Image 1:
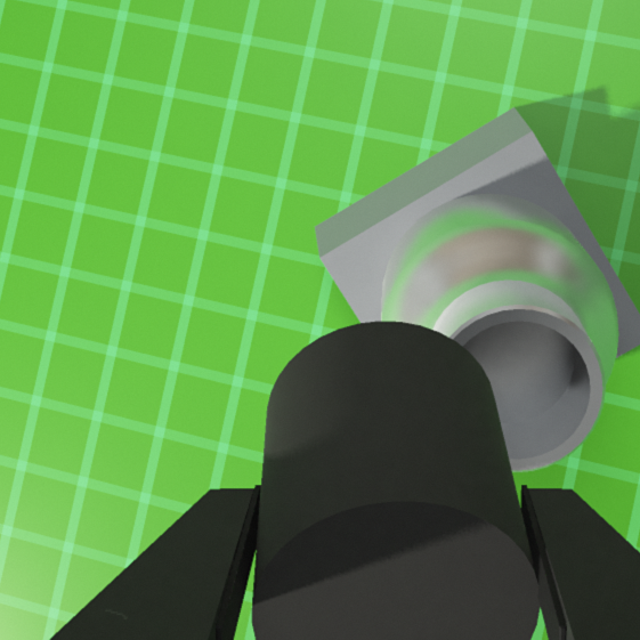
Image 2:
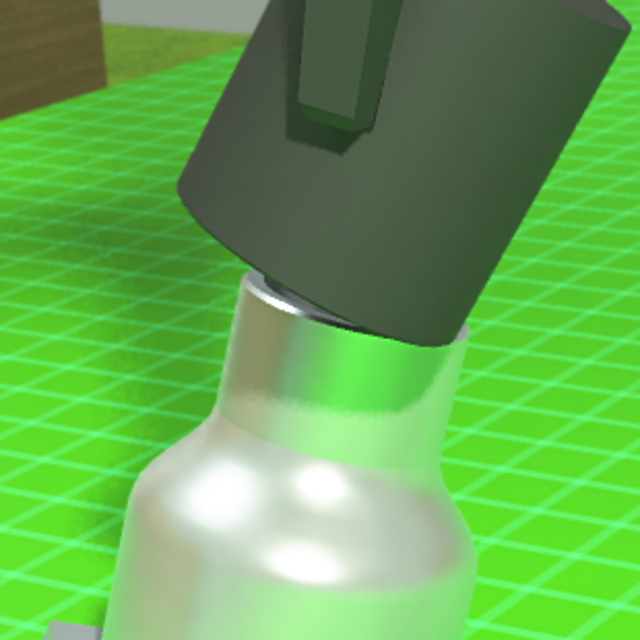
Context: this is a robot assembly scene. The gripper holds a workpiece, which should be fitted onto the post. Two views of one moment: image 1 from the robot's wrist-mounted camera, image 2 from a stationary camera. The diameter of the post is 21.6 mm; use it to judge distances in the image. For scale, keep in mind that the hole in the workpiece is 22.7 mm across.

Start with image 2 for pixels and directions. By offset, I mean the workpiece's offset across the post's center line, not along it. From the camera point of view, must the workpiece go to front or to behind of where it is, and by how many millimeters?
To behind, 16.1 mm
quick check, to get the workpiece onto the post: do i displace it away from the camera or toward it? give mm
away from the camera, 16.1 mm
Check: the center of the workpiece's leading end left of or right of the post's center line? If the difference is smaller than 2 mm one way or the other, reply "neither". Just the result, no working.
left
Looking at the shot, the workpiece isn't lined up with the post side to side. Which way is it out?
Left
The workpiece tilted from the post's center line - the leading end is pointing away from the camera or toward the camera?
away
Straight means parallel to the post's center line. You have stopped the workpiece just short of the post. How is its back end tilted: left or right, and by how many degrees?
Right, 16°
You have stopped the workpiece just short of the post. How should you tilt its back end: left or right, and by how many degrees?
Left, 16°
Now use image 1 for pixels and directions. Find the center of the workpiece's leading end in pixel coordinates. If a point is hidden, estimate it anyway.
(381,417)
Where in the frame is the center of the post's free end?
(517,390)
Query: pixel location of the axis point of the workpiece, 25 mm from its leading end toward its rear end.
(393,575)
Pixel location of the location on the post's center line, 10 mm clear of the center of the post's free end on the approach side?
(527,421)
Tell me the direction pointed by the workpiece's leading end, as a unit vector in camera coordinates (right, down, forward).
[-0.06, -0.44, 0.90]
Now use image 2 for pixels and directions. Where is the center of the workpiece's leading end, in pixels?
(316,262)
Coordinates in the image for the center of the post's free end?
(357,300)
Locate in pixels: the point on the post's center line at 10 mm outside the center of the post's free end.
(381,193)
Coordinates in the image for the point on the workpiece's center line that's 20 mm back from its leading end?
(430,51)
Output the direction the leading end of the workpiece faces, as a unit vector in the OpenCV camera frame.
[-0.49, 0.78, 0.38]
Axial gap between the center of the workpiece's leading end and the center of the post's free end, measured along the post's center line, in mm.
5.9 mm
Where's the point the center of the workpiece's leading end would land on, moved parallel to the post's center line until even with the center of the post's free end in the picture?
(302,329)
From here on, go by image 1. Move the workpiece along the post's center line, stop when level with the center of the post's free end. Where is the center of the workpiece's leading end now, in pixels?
(381,399)
